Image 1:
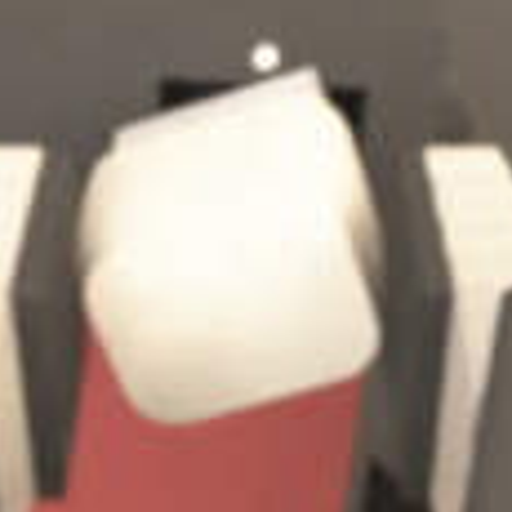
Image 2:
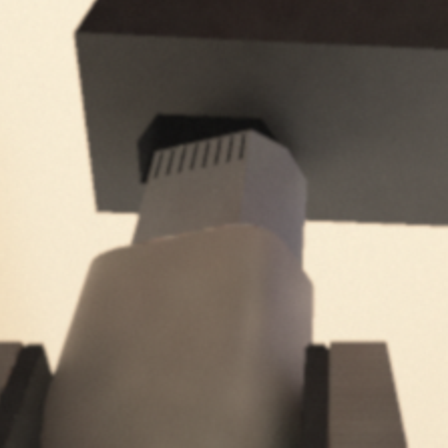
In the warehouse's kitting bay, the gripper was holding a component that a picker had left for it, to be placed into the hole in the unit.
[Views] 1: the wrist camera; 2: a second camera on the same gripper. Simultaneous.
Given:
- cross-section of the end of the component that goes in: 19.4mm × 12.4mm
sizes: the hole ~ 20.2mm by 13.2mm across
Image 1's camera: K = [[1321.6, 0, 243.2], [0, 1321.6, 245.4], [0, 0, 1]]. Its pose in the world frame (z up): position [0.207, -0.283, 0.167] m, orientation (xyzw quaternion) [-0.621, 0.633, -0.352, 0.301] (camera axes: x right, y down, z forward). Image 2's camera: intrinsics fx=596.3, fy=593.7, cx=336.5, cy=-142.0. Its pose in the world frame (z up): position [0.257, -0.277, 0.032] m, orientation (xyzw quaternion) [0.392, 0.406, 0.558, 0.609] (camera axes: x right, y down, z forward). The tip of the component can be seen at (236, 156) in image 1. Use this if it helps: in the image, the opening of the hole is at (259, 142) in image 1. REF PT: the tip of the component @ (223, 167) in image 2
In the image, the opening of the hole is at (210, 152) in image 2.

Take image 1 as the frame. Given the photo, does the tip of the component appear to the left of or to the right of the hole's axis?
left

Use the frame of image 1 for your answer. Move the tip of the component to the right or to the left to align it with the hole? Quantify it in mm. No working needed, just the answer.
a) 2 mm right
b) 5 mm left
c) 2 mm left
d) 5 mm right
a

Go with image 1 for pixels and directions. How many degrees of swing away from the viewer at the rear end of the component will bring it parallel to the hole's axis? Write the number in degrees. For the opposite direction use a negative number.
8

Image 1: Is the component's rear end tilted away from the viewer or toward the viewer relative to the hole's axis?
toward

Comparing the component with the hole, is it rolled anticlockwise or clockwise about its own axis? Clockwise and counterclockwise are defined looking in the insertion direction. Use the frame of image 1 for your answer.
anticlockwise

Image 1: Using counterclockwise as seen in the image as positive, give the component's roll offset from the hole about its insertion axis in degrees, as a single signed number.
22
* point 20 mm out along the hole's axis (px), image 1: (262, 261)
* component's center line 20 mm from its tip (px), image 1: (234, 249)
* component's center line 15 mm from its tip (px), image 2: (201, 292)
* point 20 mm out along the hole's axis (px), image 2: (173, 304)
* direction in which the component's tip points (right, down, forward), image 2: [0.00, -0.50, 0.87]
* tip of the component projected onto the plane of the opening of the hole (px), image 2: (226, 151)
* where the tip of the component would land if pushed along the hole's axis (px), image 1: (236, 143)
